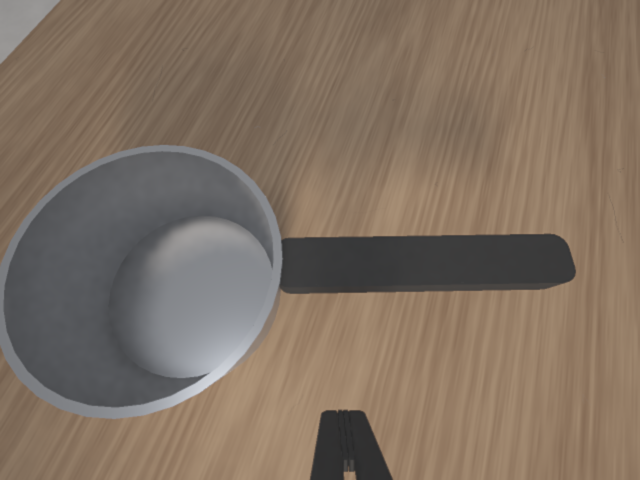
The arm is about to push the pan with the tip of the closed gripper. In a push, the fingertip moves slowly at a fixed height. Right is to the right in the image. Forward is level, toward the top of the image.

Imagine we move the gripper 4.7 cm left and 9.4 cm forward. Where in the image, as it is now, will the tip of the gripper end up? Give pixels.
(240, 195)

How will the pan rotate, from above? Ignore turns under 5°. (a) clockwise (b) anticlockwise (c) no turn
b
